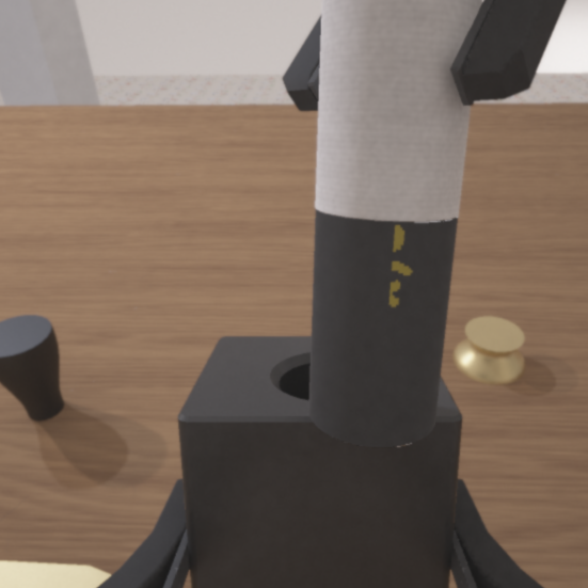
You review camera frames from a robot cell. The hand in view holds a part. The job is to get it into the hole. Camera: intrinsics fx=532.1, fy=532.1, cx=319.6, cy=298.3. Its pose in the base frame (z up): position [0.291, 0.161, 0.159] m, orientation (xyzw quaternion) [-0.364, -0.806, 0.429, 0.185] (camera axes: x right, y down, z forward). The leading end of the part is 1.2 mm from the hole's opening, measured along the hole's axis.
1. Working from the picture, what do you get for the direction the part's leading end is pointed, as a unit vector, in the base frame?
[0.25, 0.16, -0.95]
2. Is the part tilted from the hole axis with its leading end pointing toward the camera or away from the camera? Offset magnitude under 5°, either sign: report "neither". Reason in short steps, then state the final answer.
If it were straight, the part would be seen about 62° from end-on
It's seen about 61° from end-on
Its back end leans 62 - 61 = 1° toward the camera, so its leading end points away from the camera
Final answer: neither
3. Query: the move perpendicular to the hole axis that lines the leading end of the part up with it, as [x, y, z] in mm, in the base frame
[-8.9, -14.7, -5.5]
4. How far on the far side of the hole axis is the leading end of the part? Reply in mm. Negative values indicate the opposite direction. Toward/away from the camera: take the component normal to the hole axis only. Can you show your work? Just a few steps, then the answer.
Leading end at [371, 414], hole at [334, 373]
Gap along the axis ≈ 1.2 mm
Pushed straight in, it lands at [371, 421]
Its miss has a component of 46.5 px toward the camera
Scale that way ≈ 2.73 px/mm
Offset = 46.5 / 2.73 = 17.0 mm
Final answer: -17.0
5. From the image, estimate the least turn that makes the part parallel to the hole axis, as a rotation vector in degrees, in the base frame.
[2, 0, 1]
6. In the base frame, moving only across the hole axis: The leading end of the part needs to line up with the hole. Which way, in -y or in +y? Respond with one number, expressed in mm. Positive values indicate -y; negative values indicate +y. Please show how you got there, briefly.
Move right ≈ -6.0 mm, along [-0.62, 0.78, 0.01]
Move away from the camera ≈ 17.0 mm, along [-0.74, -0.59, -0.32]
y: -6.0 × 0.78 + 17.0 × -0.59 = -14.7 mm
Final answer: 14.7
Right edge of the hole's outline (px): [390, 375]
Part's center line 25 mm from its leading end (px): [383, 245]
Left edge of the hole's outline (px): [279, 372]
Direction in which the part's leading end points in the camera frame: [-0.04, 0.96, 0.29]
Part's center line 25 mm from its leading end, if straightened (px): [376, 244]
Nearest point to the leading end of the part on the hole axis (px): [334, 367]
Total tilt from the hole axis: 3°
